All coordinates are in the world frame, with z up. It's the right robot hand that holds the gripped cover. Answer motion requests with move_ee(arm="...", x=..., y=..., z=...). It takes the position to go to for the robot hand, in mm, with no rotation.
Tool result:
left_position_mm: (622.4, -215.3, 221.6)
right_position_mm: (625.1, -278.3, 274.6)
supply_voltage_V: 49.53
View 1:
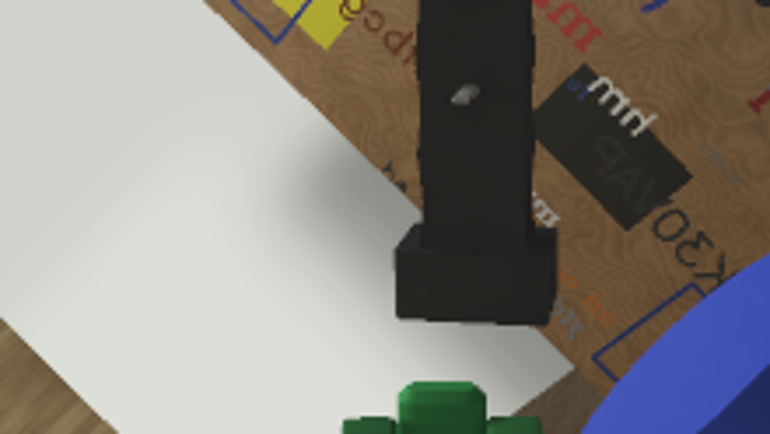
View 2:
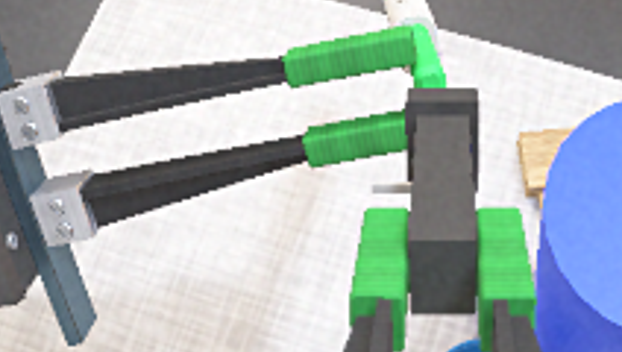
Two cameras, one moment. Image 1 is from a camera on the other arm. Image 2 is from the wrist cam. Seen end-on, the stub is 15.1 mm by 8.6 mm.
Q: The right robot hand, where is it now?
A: (625.1, -278.3, 274.6)

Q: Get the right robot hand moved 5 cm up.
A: move_ee(arm="right", x=625.1, y=-278.3, z=324.6)
